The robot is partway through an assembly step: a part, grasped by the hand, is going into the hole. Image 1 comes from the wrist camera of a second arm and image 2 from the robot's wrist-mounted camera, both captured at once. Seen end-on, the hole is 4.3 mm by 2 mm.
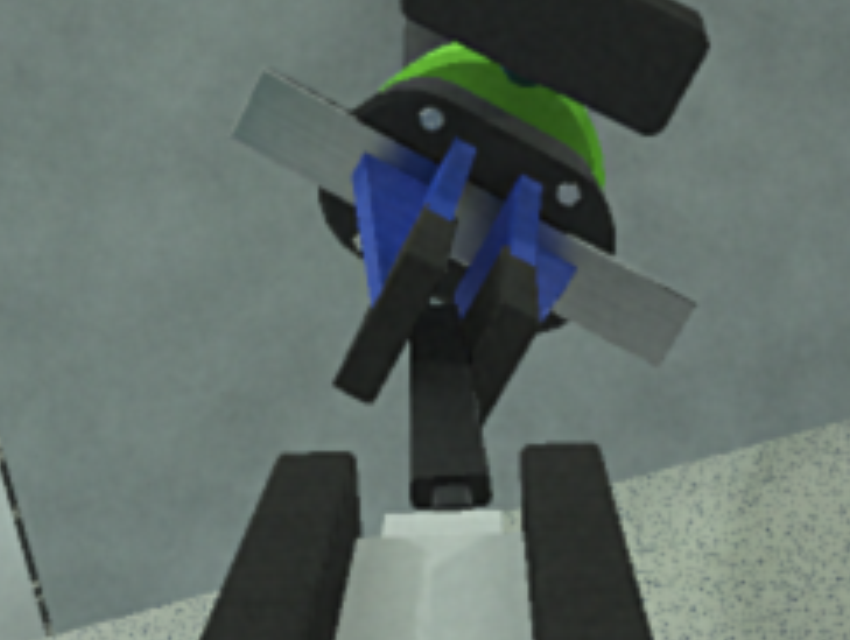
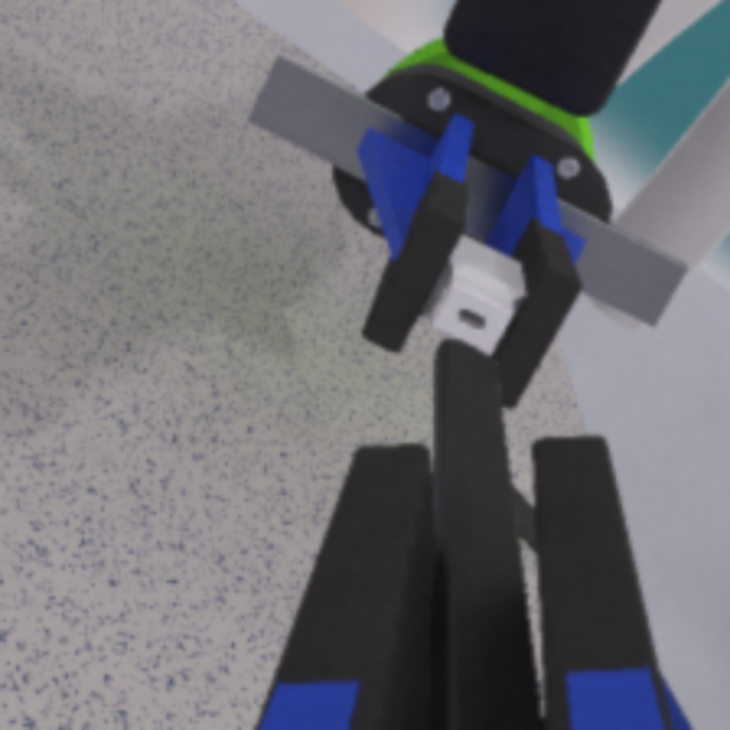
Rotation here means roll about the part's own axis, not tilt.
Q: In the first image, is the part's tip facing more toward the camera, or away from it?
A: toward
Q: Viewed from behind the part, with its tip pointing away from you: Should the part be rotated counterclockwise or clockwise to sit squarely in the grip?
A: counterclockwise
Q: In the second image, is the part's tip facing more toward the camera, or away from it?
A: away
